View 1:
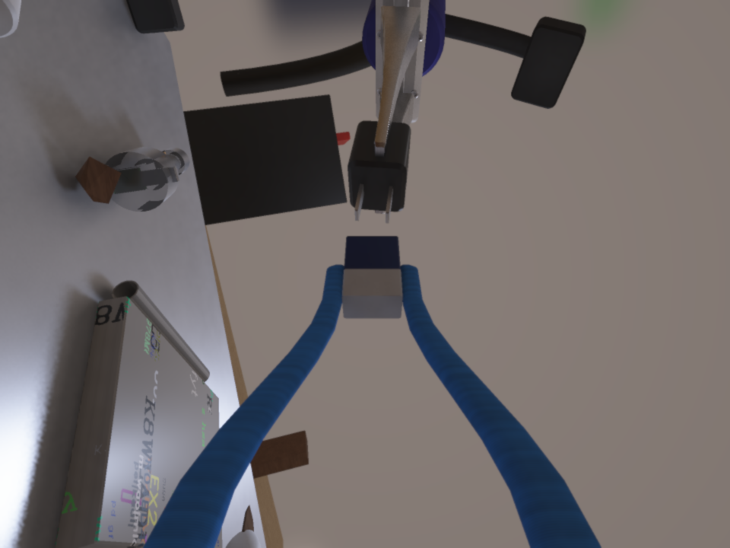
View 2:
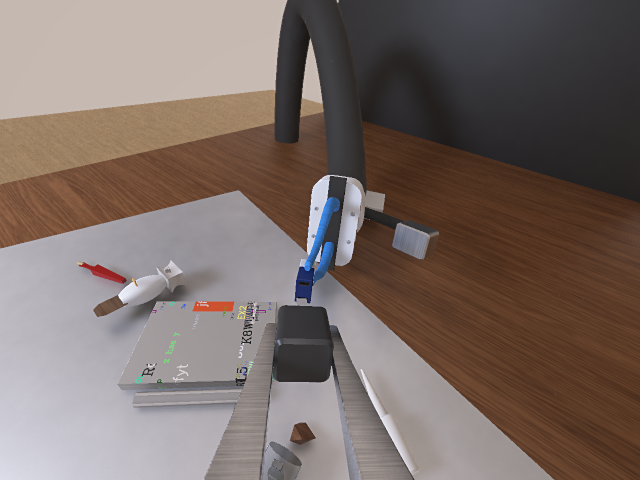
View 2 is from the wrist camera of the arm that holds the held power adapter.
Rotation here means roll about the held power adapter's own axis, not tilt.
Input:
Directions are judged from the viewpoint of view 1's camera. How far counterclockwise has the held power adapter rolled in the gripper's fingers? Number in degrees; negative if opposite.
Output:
0
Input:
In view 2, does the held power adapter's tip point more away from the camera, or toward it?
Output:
away
